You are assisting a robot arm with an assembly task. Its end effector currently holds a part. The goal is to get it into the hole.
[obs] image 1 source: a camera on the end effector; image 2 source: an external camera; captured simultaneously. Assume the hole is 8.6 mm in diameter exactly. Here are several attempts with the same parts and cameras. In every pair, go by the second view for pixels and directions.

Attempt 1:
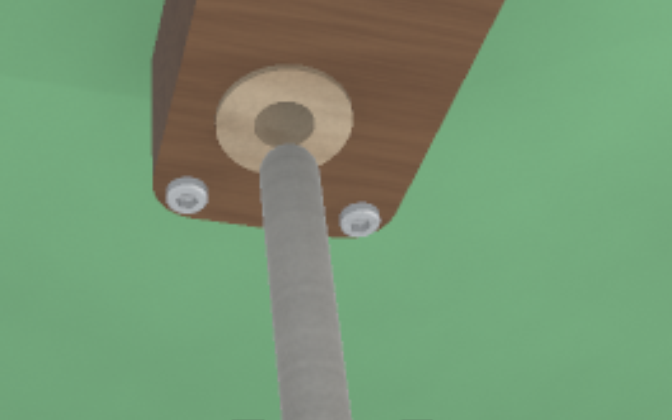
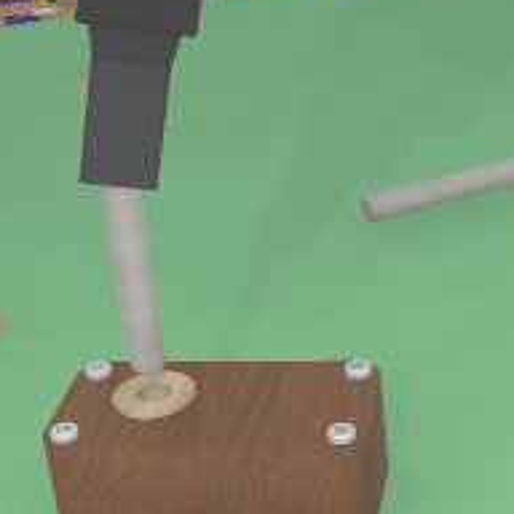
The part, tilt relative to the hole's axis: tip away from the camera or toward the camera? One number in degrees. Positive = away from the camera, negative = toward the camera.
0
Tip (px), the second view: [150, 372]
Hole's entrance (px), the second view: [154, 392]

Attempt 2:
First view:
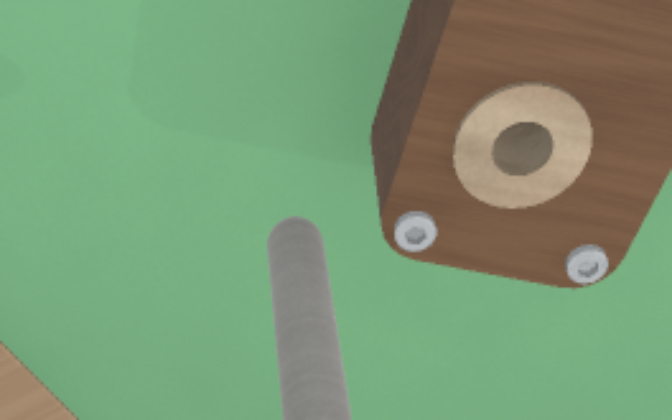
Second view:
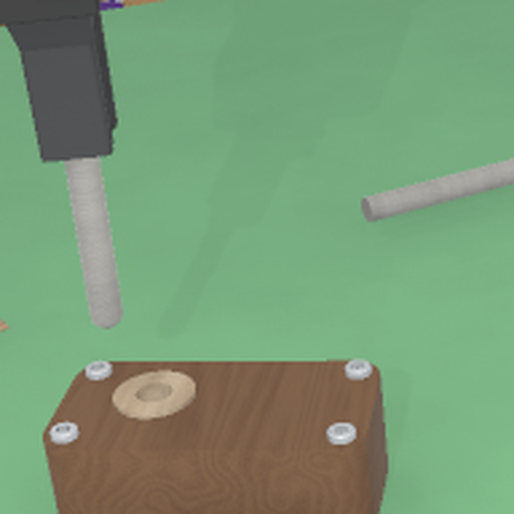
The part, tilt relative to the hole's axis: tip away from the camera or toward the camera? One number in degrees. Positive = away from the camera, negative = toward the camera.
3
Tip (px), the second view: [108, 325]
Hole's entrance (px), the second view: [154, 392]

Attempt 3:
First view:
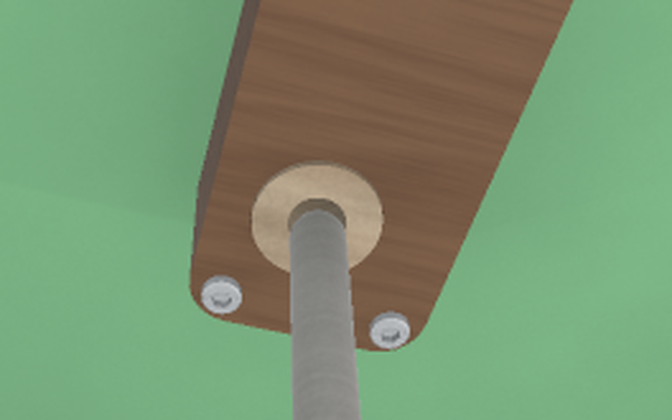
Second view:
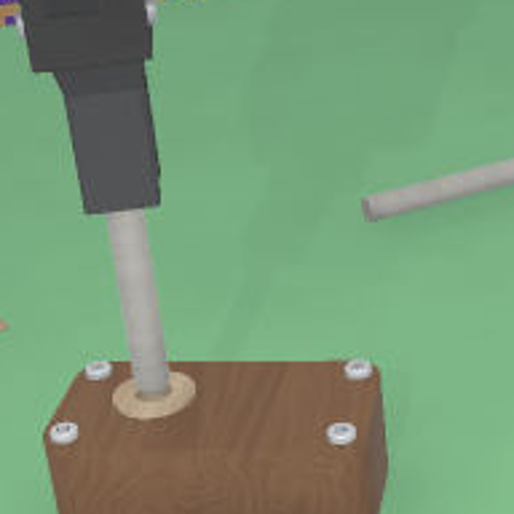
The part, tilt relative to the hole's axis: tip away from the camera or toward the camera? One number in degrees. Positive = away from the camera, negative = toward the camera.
0
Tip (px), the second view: [154, 391]
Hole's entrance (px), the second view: [154, 392]
